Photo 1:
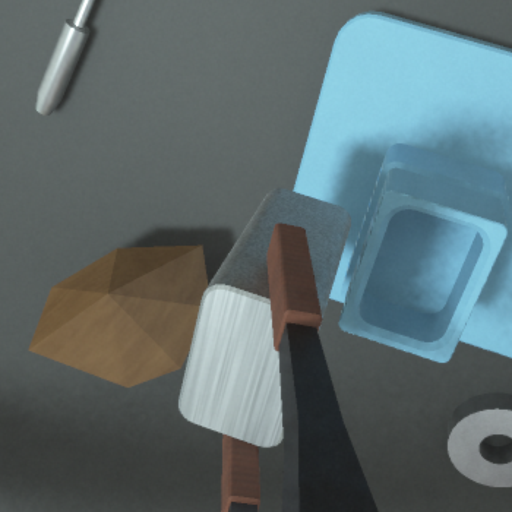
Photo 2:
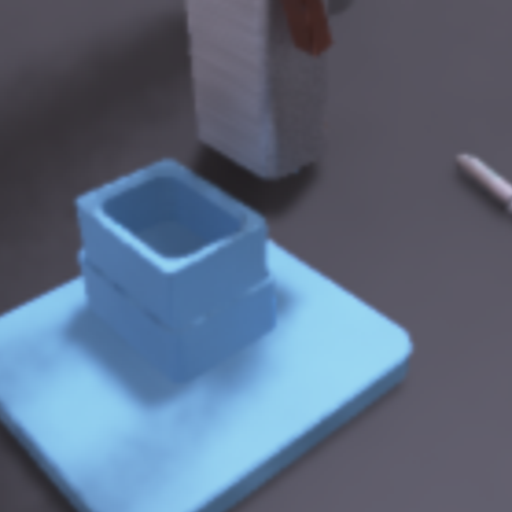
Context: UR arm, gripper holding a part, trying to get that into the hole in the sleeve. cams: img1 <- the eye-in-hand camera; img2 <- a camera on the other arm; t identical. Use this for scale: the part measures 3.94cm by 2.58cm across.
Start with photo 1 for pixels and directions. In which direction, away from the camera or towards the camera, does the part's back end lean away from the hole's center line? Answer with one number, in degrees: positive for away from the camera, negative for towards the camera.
0
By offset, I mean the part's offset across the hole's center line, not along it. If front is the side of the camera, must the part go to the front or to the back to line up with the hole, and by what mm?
To the back, 2 mm.
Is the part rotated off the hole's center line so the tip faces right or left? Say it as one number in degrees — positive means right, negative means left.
0
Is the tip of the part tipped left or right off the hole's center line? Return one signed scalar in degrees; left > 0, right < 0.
0
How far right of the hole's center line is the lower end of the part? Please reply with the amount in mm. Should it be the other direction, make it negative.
-37
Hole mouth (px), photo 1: (417, 281)
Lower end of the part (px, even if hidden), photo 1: (294, 255)
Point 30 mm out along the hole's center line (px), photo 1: (414, 334)
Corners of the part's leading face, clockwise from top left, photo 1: (271, 185), (352, 211), (316, 319), (242, 294)
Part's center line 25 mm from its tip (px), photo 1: (277, 295)
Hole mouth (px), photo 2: (168, 210)
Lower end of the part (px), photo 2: (260, 145)
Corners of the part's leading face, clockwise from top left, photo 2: (194, 136), (252, 112), (329, 153), (271, 182)
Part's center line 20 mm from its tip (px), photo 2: (258, 89)
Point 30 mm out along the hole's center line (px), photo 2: (159, 122)
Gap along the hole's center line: 7 mm
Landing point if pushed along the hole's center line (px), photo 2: (261, 164)
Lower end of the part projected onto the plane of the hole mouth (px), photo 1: (299, 245)
